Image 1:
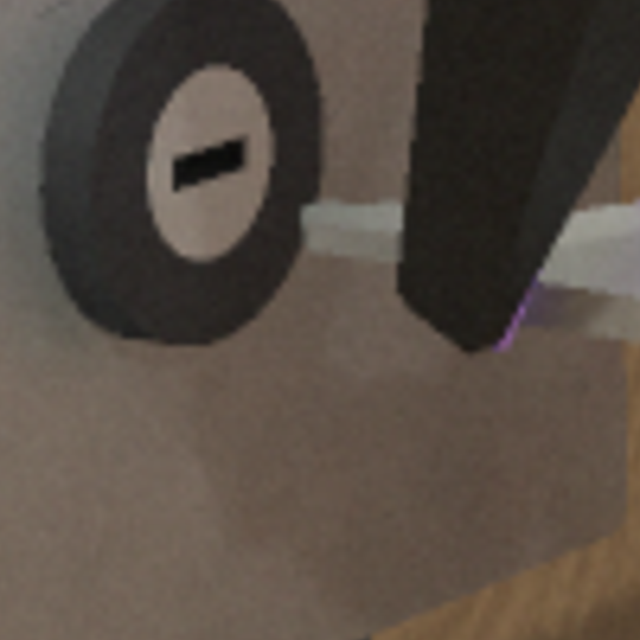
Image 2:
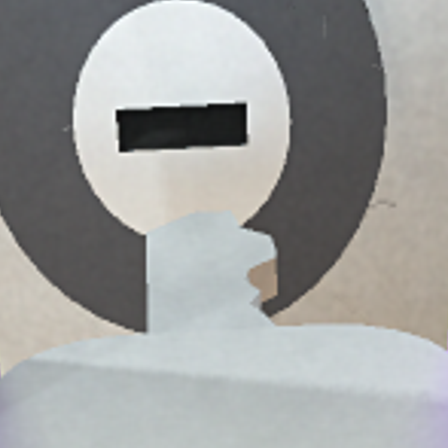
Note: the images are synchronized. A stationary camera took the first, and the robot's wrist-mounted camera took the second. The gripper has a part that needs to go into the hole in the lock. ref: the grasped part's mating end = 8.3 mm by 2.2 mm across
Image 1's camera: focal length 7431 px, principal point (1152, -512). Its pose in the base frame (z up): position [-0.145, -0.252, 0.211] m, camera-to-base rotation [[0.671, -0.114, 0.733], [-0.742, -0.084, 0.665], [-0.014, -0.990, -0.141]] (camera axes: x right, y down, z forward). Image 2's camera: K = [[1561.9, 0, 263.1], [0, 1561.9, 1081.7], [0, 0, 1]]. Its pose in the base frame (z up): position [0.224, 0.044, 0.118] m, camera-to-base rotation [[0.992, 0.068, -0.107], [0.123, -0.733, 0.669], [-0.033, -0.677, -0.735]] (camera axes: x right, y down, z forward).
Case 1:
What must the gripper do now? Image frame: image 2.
Shift the part 1.4 mm left and 3.6 mm toward the camera. Then slide it straight in.
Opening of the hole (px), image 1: (210, 163)
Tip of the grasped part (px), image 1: (312, 219)
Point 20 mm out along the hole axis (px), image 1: (426, 193)
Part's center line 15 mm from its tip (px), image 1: (477, 243)
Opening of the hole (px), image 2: (182, 127)
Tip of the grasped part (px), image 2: (212, 230)
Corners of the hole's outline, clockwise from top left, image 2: (115, 109), (246, 101), (248, 145), (119, 152)
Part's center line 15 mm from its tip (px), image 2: (220, 325)
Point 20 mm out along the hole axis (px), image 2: (189, 238)
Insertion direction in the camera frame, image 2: [-0.05, -0.73, 0.68]
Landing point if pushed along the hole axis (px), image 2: (208, 186)
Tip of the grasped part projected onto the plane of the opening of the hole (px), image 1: (224, 206)
